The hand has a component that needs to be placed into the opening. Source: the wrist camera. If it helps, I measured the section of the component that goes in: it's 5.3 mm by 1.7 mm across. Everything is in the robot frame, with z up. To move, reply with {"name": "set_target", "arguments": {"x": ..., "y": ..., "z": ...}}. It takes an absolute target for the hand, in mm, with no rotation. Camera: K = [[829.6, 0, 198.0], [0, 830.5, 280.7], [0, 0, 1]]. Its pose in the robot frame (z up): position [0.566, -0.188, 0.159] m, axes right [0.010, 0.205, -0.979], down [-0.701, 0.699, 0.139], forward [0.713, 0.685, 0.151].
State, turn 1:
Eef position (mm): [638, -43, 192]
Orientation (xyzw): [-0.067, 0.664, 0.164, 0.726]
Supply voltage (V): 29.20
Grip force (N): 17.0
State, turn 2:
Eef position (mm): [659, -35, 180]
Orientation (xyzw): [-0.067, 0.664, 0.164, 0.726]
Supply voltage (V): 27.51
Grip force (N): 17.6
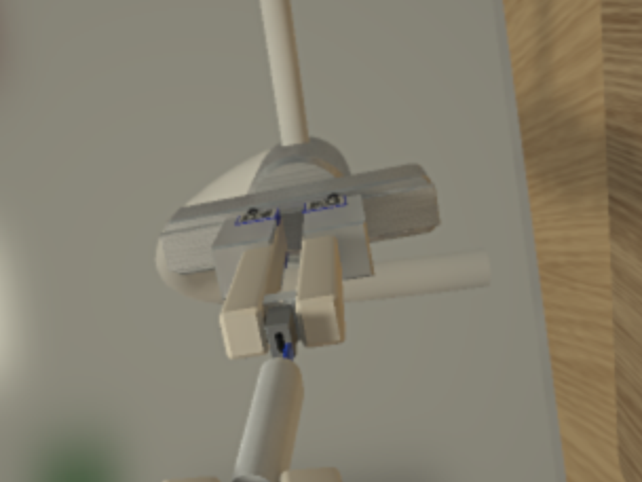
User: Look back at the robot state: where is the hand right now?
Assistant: [659, -35, 180]

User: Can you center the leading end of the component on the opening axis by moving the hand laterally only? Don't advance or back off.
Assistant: {"name": "set_target", "arguments": {"x": 660, "y": -36, "z": 183}}
